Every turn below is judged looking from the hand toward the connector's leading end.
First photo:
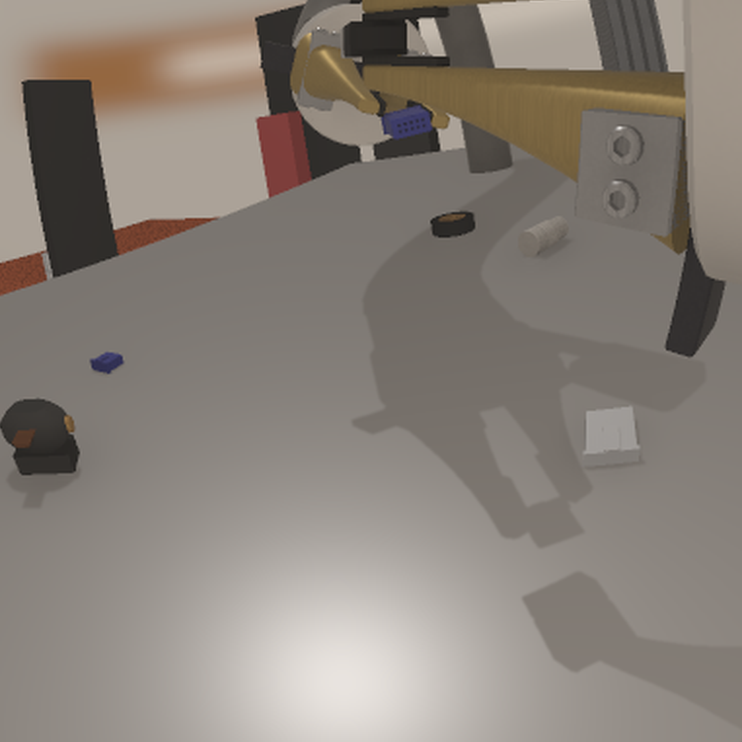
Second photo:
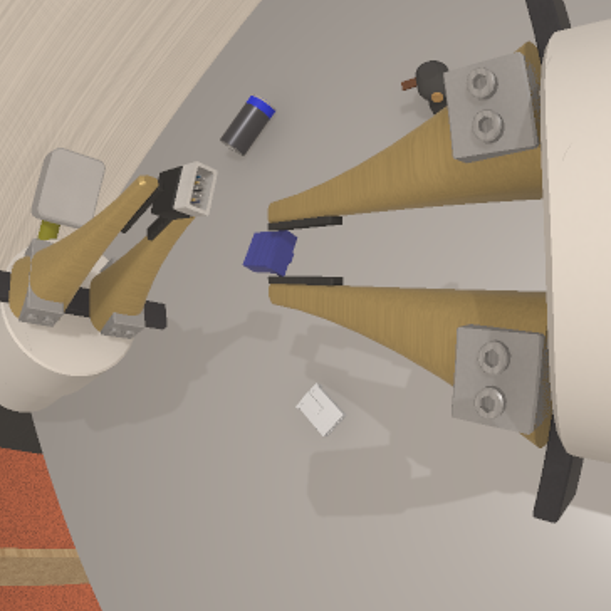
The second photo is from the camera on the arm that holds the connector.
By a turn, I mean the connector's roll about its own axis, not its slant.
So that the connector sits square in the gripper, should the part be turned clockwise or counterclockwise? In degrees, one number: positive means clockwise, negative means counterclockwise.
-25.2

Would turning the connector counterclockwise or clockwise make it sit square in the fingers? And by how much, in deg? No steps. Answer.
Counterclockwise, 25.2°
